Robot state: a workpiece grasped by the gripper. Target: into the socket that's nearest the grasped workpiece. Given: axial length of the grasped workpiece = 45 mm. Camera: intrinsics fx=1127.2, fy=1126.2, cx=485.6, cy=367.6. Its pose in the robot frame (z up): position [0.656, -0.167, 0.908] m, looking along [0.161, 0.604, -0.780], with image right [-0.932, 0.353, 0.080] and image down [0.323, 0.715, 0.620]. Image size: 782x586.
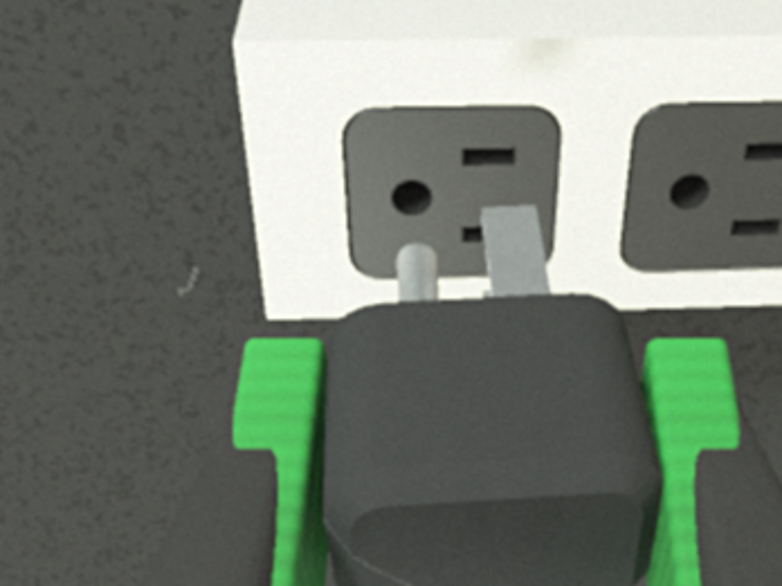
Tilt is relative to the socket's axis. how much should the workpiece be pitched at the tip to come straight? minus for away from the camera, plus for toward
-6°
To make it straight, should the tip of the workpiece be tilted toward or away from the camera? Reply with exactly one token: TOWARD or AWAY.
AWAY
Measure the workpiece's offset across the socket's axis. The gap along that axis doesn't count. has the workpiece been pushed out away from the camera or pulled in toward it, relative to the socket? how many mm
pulled in toward the camera, 8 mm
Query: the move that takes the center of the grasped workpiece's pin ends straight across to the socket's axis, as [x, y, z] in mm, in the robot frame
[2.9, 7.3, 0.0]
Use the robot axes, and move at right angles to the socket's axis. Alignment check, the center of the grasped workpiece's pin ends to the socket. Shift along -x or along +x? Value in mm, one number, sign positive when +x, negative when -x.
3
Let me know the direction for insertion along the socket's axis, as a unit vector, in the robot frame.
[0.00, 0.00, -1.00]
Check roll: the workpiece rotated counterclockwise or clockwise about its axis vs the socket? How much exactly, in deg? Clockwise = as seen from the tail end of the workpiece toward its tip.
counterclockwise, 2°
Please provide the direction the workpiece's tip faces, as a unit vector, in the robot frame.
[-0.04, -0.11, -0.99]
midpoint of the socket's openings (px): [452, 197]
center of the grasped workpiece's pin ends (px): [465, 254]
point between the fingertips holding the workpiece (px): [486, 389]
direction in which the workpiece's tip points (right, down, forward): [-0.08, -0.70, 0.71]
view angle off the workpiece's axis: 39°
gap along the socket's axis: 28 mm
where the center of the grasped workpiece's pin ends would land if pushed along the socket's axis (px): [452, 147]
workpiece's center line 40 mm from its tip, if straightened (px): [493, 486]
